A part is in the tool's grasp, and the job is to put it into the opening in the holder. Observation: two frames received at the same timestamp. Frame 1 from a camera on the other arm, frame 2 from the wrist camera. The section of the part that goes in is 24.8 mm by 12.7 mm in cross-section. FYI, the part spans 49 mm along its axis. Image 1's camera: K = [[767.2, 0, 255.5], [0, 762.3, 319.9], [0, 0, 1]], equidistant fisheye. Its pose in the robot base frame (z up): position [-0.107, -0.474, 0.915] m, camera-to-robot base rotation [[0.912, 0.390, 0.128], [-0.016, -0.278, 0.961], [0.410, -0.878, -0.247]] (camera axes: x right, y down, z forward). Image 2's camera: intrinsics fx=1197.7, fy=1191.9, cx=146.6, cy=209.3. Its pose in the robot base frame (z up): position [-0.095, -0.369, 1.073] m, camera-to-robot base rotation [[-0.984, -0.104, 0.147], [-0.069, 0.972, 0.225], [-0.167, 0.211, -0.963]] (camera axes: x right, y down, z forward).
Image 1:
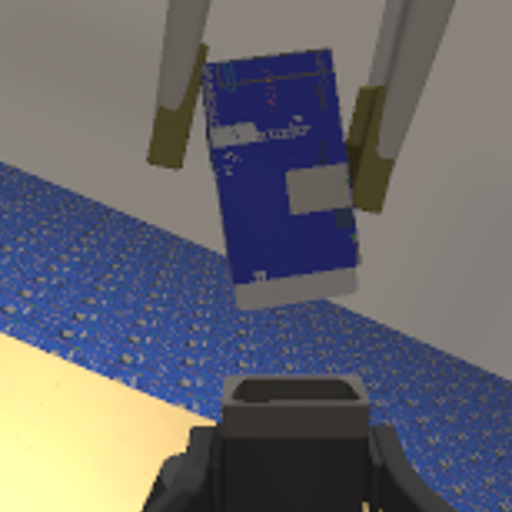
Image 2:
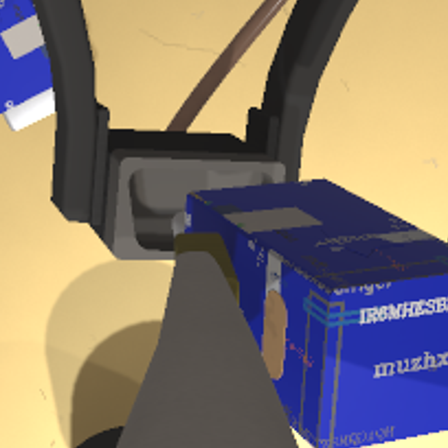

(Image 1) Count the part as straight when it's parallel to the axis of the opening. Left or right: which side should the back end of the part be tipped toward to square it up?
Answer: Right
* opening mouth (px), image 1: [294, 389]
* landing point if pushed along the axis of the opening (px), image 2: [200, 209]
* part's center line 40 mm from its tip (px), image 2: [371, 334]
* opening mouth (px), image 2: [200, 210]
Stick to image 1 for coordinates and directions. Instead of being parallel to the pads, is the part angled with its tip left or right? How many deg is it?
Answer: right, 21°
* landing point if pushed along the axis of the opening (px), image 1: [293, 389]
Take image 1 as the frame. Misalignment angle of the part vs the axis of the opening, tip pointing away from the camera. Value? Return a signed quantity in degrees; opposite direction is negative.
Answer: -2
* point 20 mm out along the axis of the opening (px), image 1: [295, 299]
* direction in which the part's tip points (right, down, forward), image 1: [0.14, 0.97, 0.22]
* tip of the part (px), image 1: [295, 297]
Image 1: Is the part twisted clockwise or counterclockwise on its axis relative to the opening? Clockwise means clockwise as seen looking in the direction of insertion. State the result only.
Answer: counterclockwise
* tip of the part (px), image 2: [237, 240]
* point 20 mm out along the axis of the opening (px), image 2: [235, 241]
